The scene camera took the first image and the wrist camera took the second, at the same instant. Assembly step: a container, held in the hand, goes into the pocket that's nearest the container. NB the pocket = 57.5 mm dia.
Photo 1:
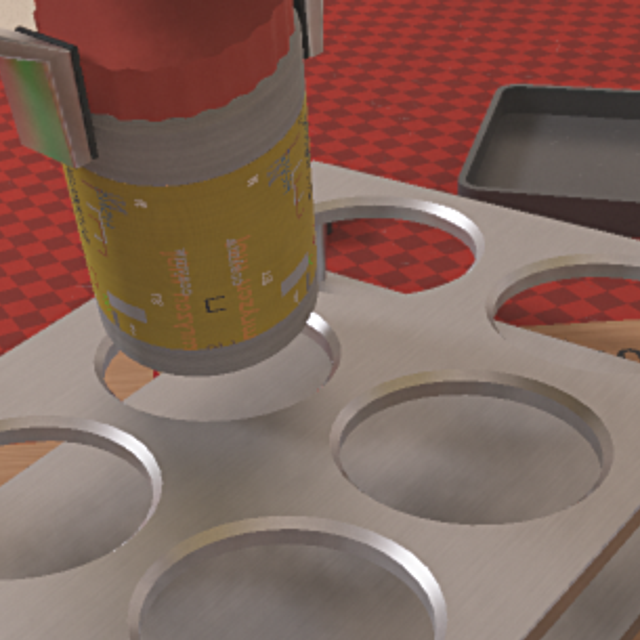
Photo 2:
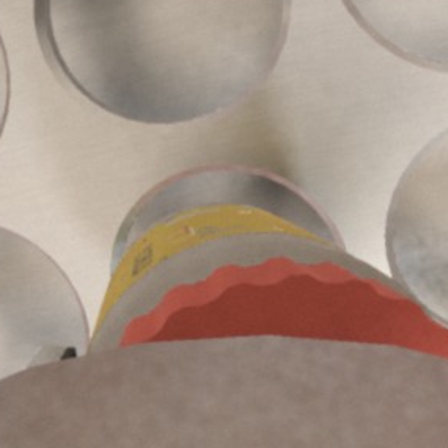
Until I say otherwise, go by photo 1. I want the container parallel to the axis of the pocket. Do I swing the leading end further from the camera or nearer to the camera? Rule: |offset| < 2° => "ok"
nearer
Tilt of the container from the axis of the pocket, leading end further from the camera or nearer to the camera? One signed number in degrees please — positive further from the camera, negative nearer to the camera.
18
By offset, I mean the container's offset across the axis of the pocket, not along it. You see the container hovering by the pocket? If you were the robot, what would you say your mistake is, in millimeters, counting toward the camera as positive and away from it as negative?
-2 mm
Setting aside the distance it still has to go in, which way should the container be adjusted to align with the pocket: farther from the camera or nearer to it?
Nearer
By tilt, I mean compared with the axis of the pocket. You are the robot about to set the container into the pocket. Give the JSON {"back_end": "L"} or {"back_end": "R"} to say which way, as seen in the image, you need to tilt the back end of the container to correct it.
{"back_end": "R"}
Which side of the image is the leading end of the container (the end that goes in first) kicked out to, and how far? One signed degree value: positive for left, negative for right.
-4°
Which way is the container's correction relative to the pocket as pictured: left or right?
Right
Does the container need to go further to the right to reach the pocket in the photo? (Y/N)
Y
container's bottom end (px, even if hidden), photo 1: (208, 297)
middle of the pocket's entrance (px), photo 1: (216, 353)
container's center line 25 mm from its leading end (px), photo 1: (196, 222)
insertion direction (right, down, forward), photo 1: [0.08, 0.80, 0.59]
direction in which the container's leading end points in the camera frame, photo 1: [0.15, 0.58, 0.80]
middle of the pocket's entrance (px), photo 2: (228, 284)
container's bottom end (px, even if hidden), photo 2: (219, 316)
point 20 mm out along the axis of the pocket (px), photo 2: (215, 318)
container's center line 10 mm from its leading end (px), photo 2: (224, 327)
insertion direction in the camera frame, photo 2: [0.10, -0.37, 0.92]
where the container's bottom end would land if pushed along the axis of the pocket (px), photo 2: (228, 292)
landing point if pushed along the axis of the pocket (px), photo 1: (211, 350)
